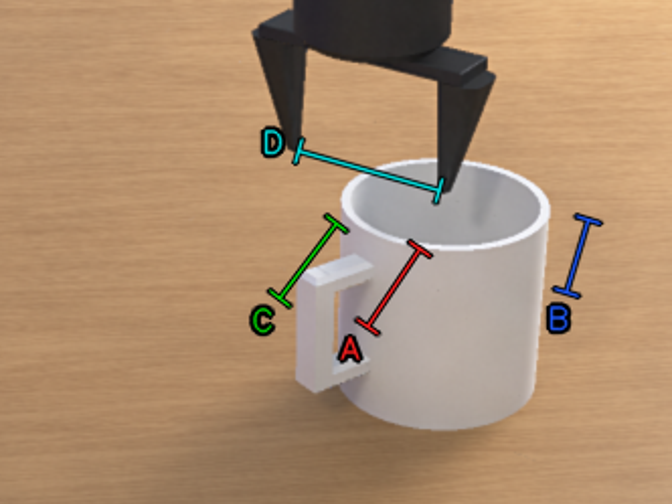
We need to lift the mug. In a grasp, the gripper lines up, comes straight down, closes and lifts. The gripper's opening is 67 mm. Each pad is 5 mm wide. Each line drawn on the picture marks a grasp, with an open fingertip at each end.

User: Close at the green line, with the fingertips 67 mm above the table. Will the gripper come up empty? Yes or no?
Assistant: Yes
